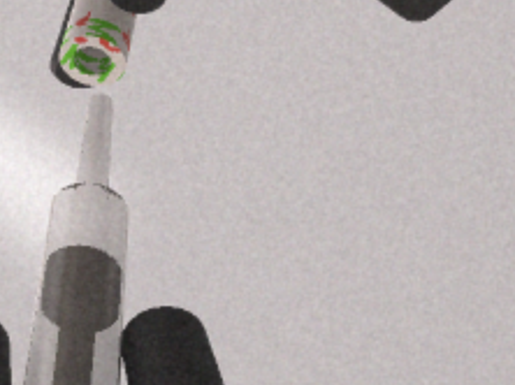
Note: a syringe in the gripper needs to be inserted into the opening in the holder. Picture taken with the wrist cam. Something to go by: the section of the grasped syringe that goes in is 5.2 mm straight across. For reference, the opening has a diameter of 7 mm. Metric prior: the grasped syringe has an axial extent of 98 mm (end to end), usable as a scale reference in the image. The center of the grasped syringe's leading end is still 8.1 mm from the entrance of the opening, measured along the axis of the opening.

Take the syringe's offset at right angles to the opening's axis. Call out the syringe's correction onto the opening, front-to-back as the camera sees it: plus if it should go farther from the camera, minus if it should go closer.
-1.2 mm
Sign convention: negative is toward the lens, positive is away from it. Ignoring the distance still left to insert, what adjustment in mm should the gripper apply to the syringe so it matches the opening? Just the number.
-1.2
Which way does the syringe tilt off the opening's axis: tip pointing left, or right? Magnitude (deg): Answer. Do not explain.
left, 5°
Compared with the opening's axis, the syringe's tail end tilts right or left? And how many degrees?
right, 5°
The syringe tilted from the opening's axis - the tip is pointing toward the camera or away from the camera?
away
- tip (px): [100, 102]
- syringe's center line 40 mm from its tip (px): [80, 296]
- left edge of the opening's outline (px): [73, 56]
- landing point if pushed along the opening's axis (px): [108, 70]
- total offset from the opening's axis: 3.3 mm
